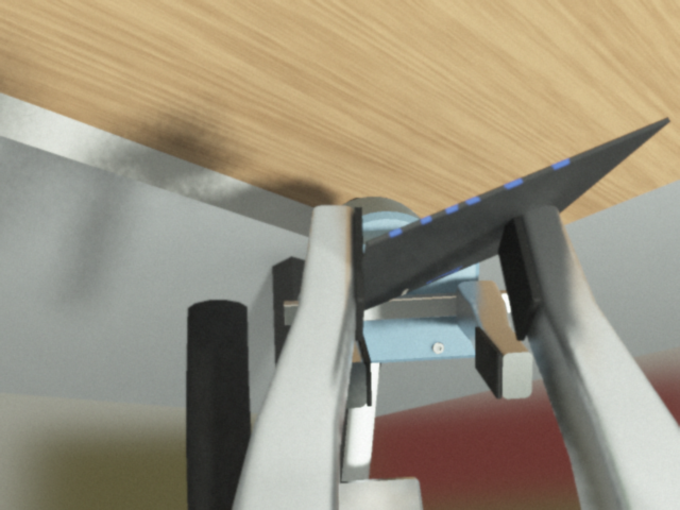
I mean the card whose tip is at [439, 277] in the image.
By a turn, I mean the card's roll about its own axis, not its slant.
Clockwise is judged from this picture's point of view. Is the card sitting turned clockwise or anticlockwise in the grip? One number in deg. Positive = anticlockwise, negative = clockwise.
+23
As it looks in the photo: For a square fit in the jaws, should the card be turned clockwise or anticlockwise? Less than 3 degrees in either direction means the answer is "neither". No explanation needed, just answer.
clockwise
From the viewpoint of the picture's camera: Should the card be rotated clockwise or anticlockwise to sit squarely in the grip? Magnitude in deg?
clockwise, 23 degrees
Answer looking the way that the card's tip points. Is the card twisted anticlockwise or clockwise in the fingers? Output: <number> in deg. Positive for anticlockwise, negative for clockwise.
+23
